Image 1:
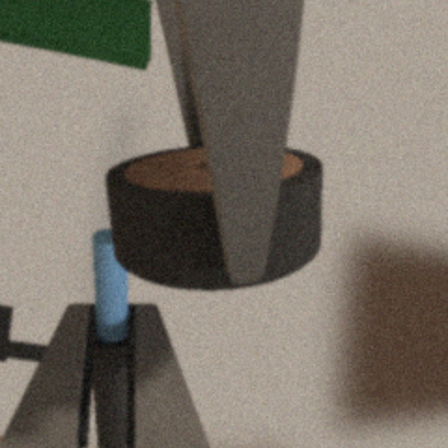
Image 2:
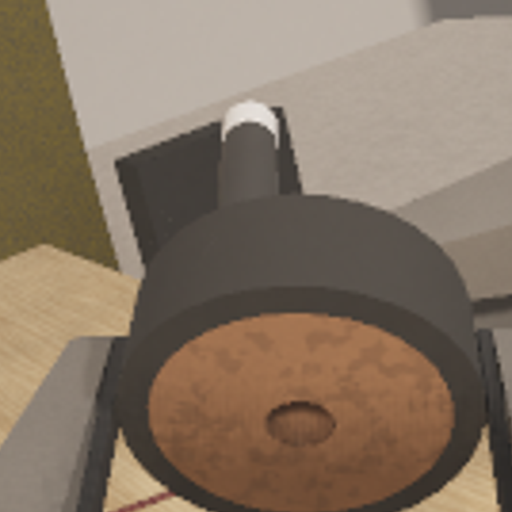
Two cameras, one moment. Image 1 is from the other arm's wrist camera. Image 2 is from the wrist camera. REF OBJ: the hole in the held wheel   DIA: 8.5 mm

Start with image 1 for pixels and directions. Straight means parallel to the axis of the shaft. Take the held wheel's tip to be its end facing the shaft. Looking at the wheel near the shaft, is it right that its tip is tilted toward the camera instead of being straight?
Yes

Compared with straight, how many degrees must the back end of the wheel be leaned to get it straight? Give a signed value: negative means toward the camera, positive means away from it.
-3°

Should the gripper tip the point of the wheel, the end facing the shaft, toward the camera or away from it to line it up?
Away from it

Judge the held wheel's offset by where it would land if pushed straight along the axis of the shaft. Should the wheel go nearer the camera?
No

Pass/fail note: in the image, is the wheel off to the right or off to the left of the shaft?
Off to the right

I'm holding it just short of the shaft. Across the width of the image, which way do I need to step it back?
To the left.

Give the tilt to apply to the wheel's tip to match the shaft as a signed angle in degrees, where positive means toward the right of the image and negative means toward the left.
-5°
